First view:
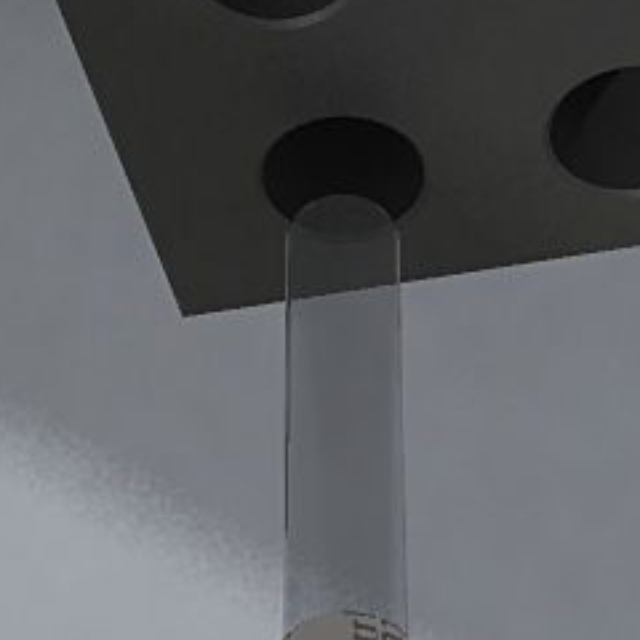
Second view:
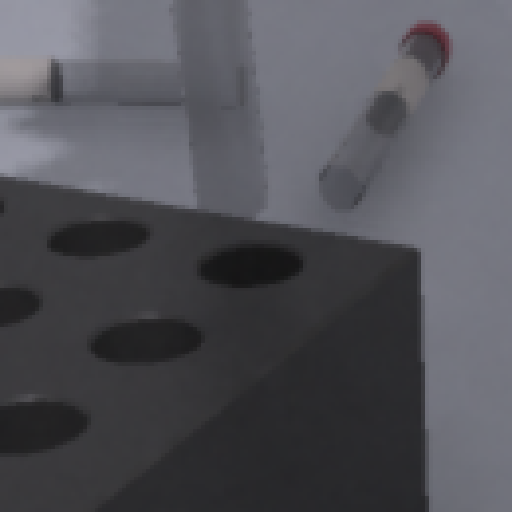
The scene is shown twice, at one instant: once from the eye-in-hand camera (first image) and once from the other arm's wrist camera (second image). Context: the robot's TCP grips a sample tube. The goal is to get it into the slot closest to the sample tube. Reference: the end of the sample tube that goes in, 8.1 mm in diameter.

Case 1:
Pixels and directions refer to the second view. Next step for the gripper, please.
Move the sample tube 1.4 mm away from the camera. Then slide it straight in.
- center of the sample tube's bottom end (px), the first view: (342, 232)
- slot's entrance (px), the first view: (343, 181)
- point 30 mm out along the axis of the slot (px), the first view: (345, 502)
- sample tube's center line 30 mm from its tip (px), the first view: (344, 561)
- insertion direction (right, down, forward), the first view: [0.00, -0.83, 0.56]
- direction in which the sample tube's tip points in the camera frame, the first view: [0.00, -0.81, 0.58]
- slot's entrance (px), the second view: (251, 263)
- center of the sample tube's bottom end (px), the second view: (233, 207)
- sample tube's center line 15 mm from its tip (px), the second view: (217, 65)
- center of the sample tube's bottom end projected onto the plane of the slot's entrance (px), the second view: (239, 269)
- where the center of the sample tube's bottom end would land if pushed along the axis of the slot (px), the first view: (341, 162)
